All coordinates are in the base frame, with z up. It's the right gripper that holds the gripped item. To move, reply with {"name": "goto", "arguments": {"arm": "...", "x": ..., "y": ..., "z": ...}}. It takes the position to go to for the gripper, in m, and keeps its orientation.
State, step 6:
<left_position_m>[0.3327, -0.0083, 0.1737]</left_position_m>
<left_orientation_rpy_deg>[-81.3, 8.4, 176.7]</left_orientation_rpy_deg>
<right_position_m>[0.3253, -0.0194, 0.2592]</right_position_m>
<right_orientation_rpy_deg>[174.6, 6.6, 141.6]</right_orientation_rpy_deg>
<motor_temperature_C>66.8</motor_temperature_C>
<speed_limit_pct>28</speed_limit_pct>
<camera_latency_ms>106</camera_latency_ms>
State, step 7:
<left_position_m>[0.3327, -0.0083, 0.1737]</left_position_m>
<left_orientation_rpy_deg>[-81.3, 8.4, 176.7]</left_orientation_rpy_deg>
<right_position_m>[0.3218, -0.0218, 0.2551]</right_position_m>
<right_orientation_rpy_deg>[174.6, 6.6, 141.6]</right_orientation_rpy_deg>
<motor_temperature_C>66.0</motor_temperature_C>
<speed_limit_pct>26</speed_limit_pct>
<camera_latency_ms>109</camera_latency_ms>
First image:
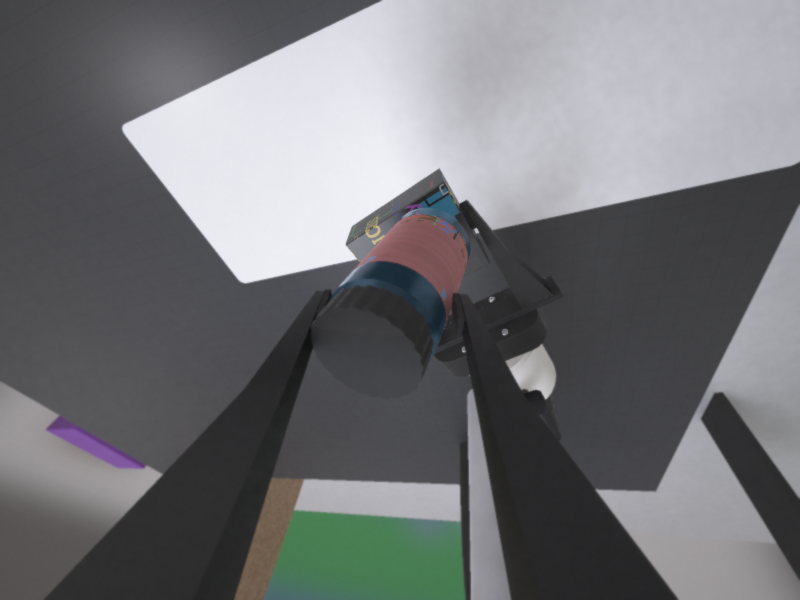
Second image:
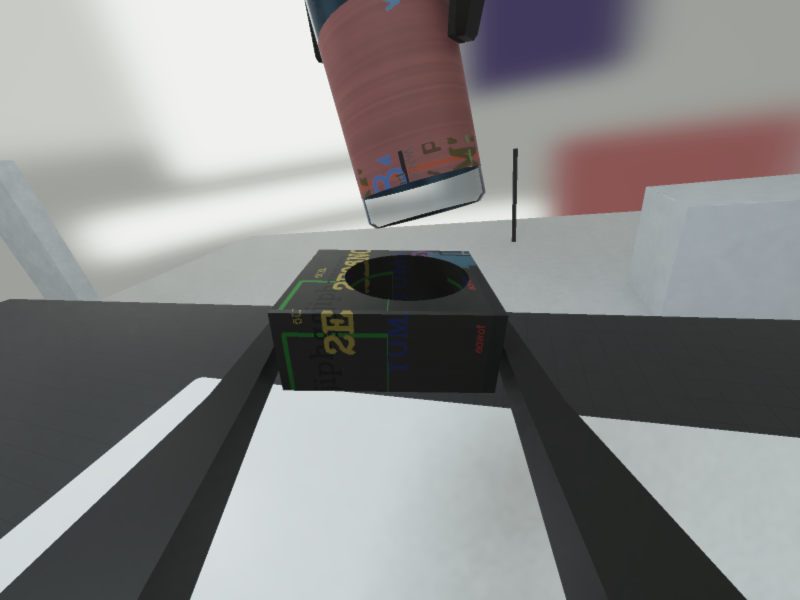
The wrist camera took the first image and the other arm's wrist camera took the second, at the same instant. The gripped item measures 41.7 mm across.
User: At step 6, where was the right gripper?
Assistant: [0.3253, -0.0194, 0.2592]
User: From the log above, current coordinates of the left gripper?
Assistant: [0.3327, -0.0083, 0.1737]
